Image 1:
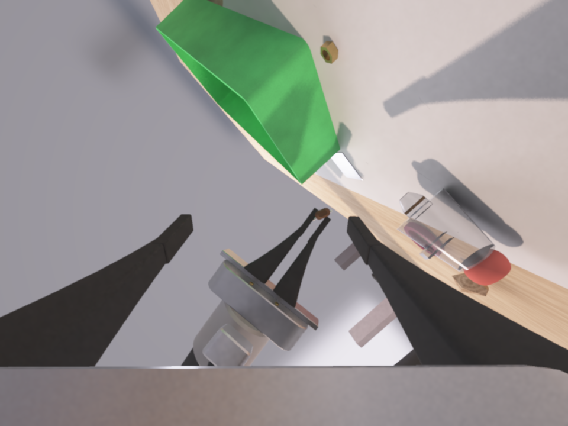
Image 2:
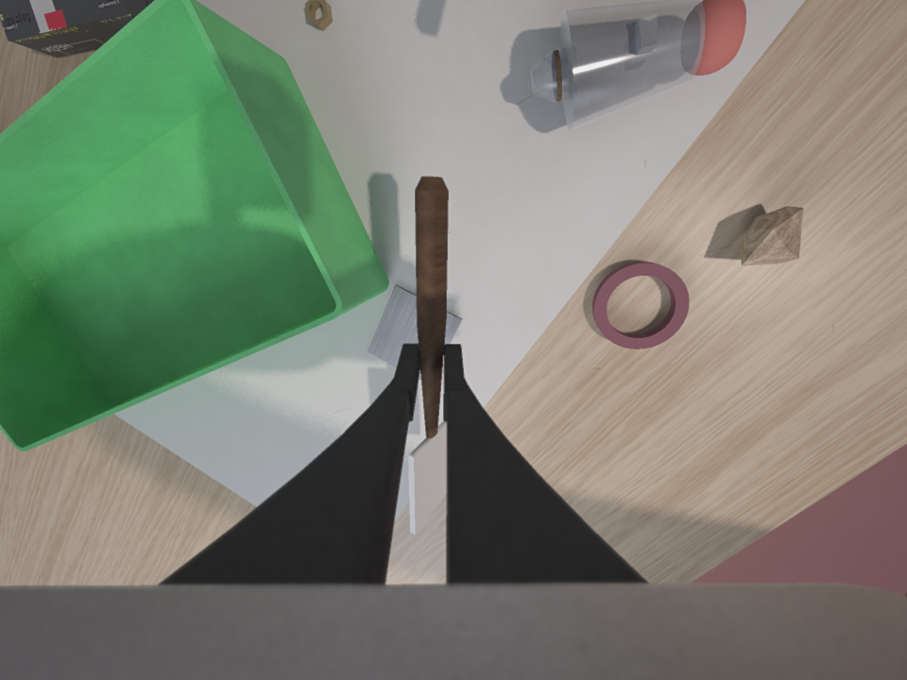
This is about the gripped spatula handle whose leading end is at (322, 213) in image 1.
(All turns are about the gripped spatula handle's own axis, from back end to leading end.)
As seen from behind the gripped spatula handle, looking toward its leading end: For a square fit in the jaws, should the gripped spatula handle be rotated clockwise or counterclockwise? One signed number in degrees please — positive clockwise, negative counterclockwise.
29
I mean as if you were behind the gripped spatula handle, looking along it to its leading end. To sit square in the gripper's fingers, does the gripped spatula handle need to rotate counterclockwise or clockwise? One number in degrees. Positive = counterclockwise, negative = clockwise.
-29
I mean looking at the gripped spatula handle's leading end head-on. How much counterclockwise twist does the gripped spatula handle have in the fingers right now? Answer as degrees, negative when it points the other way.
-29
